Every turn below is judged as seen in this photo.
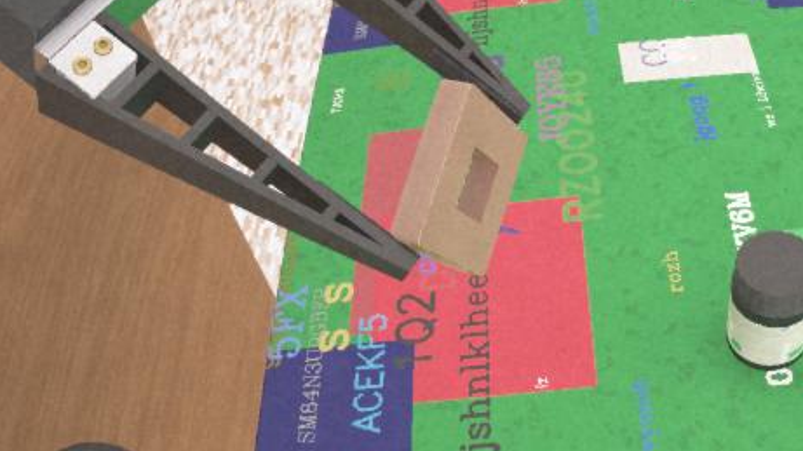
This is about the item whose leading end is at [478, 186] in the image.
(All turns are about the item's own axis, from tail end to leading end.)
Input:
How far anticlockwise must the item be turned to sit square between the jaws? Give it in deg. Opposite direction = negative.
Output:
-29.5
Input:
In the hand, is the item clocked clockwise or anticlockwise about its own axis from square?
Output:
anticlockwise
